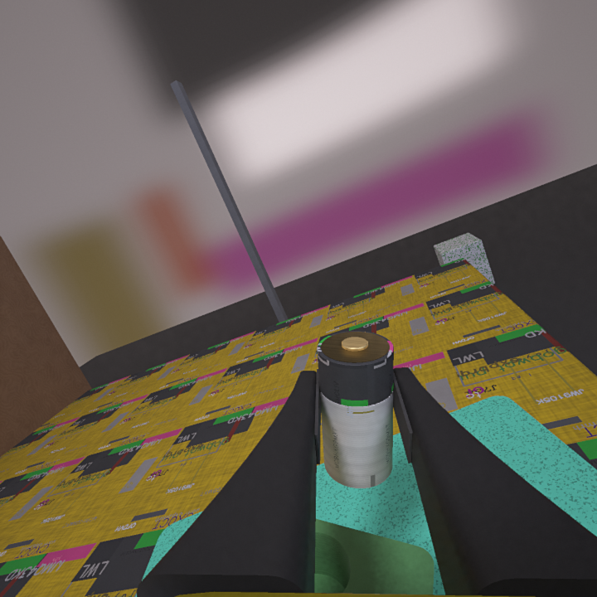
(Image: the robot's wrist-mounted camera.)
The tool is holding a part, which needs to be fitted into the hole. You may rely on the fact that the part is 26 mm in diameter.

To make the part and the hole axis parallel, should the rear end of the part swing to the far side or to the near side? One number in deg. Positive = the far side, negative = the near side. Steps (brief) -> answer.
If it were straight, the part would be seen about 46° from end-on
It's seen about 48° from end-on
Its rear end leans 48 - 46 = 2° to the far side, so its tip points to the near side
Answer: -2
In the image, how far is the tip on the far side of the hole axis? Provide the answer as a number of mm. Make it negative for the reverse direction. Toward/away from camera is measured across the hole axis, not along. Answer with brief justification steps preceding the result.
Tip at (357, 462), hole at (312, 566)
Gap along the axis ≈ 34.3 mm
Pushed straight in, it lands at (359, 527)
Its miss has a component of 38.6 px to the far side
Scale that way ≈ 2.39 px/mm
Offset = 38.6 / 2.39 = 16.2 mm
Answer: 16.2
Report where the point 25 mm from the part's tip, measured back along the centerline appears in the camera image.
(356, 407)
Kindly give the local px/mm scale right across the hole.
2.6
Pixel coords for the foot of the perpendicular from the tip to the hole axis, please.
(306, 498)
